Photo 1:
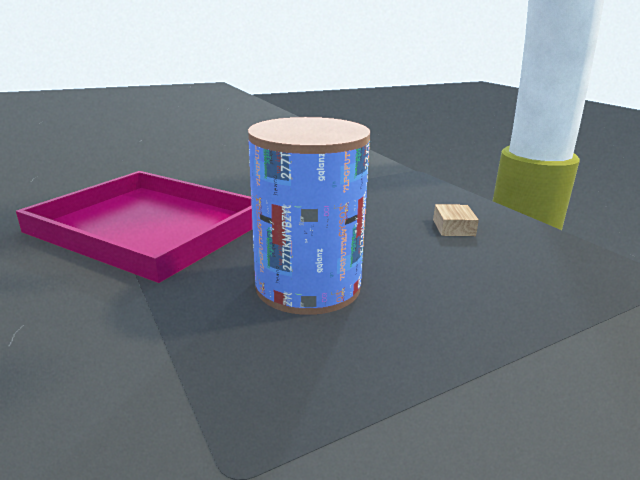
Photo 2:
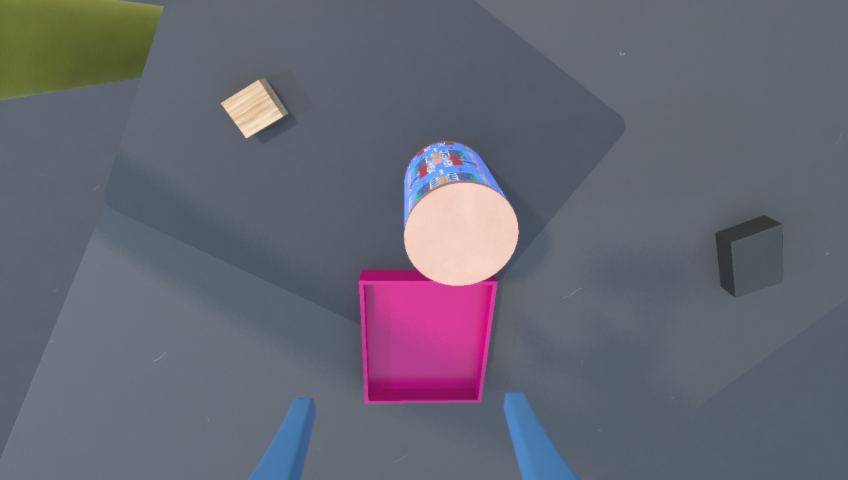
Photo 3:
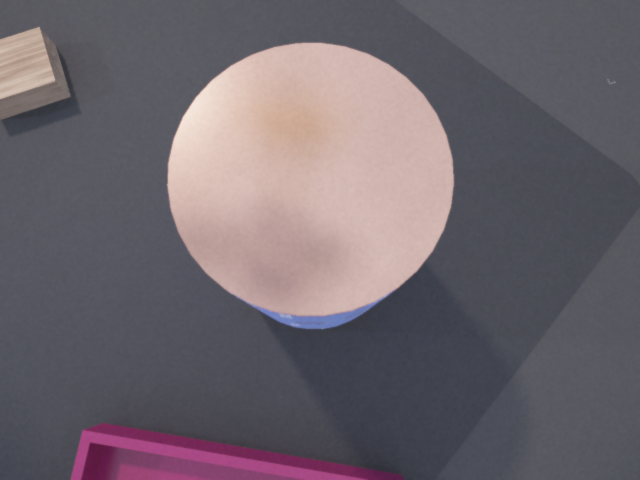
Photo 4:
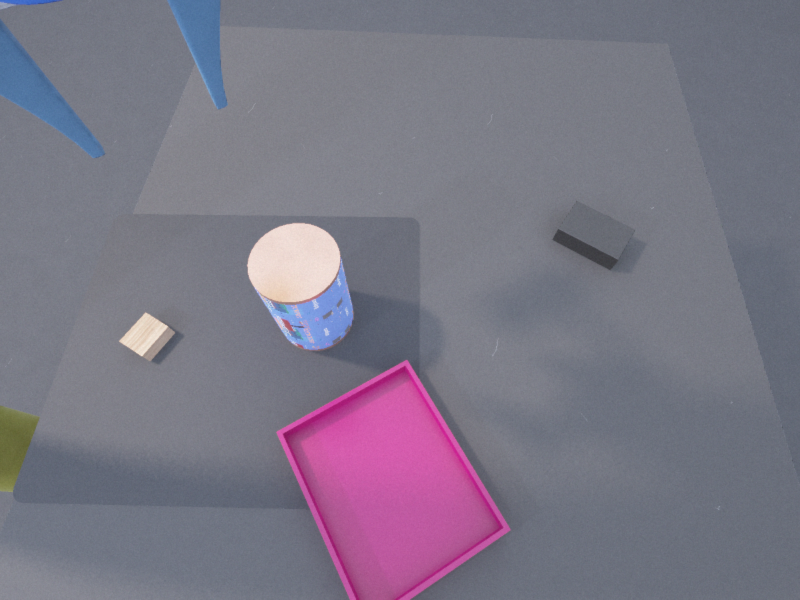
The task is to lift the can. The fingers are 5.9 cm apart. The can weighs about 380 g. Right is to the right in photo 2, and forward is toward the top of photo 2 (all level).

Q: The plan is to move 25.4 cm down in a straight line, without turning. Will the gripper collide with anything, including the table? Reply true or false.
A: true
